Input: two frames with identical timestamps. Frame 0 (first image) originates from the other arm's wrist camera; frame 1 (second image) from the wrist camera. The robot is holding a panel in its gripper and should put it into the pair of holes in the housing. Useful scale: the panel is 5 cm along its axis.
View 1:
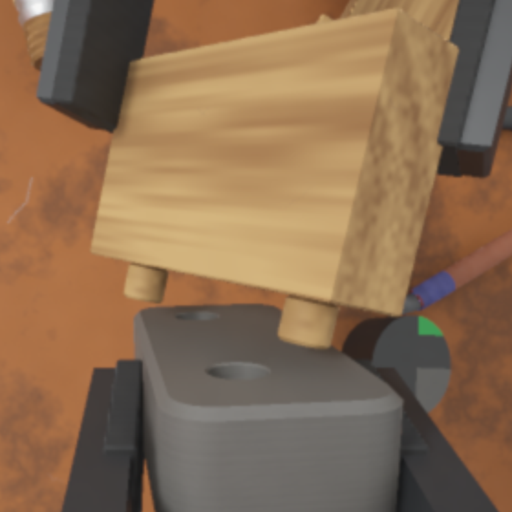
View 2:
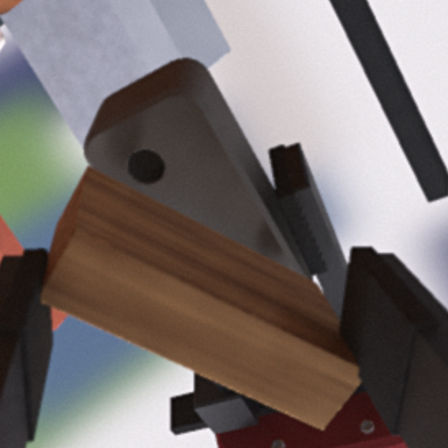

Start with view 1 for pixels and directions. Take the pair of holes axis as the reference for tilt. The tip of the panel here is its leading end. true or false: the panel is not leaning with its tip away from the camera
true
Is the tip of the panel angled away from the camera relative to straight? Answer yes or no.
no
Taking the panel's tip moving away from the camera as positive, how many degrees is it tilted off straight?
-8°
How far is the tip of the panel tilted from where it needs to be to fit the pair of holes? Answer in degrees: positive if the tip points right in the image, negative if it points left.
-12°
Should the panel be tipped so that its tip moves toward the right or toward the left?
Its tip should move toward the right.
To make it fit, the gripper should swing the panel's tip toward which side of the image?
Right
